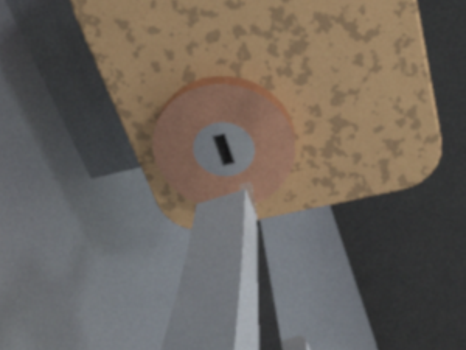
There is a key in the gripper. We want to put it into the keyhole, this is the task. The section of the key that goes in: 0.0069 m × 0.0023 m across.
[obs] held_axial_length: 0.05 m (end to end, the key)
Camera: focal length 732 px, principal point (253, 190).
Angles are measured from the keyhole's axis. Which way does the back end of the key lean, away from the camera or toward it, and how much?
Toward the camera, 5.0 degrees.
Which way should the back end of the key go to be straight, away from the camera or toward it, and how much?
Away from the camera, 5.0 degrees.
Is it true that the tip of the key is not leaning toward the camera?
Yes
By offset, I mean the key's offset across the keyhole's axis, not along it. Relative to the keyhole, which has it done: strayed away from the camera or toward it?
away
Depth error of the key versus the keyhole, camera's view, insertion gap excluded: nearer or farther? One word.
farther
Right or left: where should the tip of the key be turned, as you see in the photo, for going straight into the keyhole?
right
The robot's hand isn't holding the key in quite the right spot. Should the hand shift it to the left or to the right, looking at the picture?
It should shift it to the left.
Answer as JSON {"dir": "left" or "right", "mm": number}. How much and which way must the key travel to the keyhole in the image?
{"dir": "left", "mm": 5.8}
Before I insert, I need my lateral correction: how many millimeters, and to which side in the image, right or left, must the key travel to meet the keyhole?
5.8 mm, left
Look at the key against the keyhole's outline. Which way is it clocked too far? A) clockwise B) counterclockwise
A
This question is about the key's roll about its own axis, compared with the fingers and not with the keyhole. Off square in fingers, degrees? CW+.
+10.5°
